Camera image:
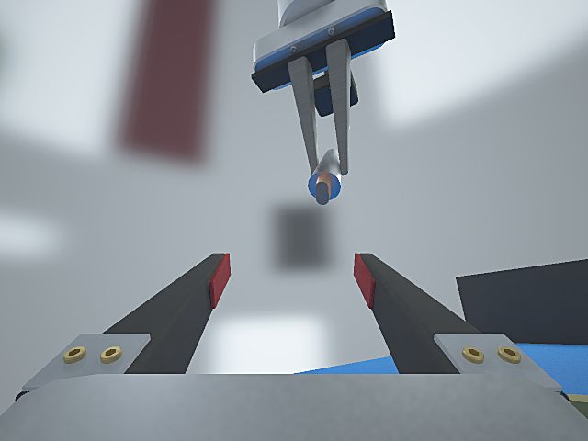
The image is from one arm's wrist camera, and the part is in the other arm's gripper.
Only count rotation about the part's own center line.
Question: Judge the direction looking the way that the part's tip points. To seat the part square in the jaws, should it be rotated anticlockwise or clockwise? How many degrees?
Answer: 17° clockwise
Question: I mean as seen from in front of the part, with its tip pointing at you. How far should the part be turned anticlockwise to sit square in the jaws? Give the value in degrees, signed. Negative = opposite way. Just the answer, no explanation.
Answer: 17
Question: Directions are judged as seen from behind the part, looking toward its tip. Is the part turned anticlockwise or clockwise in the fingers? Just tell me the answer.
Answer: anticlockwise
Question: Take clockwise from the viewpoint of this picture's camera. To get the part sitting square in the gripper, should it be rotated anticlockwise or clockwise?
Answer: anticlockwise
